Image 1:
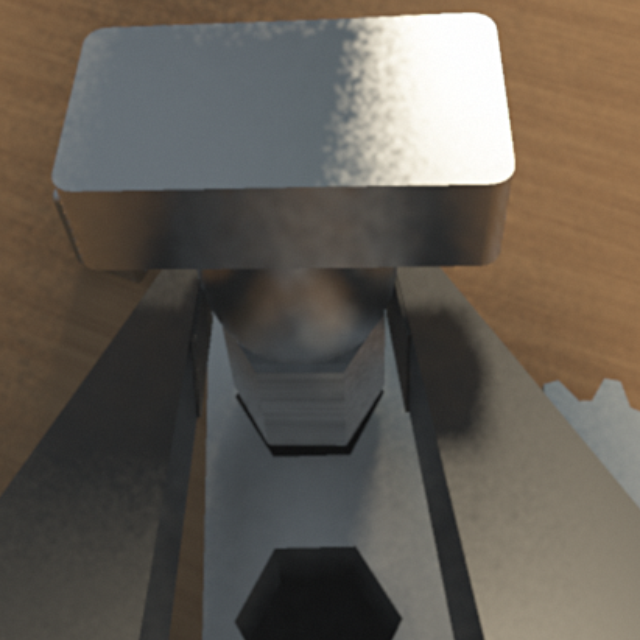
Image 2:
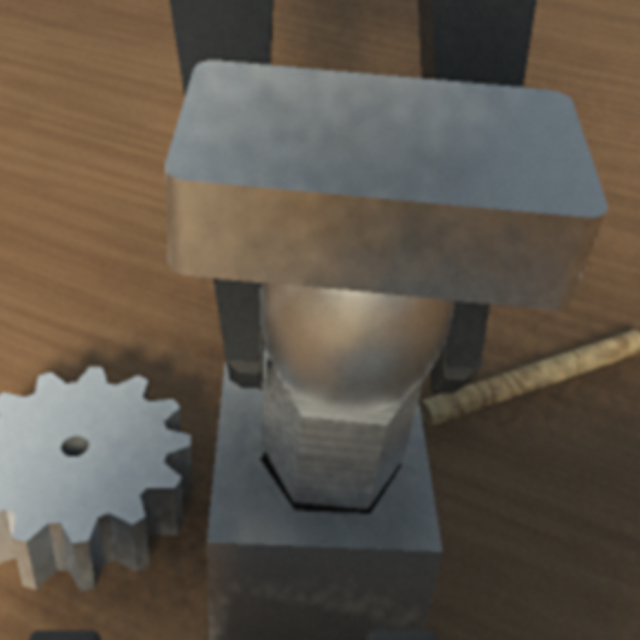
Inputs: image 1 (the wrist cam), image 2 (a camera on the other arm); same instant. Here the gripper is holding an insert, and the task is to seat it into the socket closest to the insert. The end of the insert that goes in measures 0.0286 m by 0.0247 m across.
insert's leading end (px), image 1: (308,389)
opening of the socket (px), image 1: (309,394)
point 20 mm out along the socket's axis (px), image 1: (306,347)
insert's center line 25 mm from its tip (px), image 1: (301,315)
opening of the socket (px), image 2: (330,461)
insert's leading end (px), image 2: (331,454)
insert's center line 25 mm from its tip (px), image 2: (345,370)
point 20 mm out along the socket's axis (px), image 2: (338,389)
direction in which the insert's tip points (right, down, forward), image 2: [-0.05, 0.75, 0.66]
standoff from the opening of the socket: 0.002 m
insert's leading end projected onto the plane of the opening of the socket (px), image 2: (331,462)
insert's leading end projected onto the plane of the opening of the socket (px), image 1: (309,394)

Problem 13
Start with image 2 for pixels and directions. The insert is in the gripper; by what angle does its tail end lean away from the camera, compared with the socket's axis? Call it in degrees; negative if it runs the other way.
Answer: -6

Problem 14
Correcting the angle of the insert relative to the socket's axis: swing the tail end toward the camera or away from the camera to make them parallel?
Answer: away

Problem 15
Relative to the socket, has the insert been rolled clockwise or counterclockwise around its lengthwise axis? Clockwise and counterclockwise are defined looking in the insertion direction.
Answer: clockwise

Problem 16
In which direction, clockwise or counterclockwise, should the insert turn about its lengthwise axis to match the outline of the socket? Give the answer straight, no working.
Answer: counterclockwise

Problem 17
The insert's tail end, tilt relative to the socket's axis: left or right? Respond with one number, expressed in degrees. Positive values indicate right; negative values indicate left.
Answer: 2

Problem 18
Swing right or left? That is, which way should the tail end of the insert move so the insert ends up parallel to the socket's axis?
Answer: left

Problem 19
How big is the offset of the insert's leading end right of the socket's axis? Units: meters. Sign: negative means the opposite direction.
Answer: 0.000

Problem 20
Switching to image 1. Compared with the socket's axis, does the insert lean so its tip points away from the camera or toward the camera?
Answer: toward
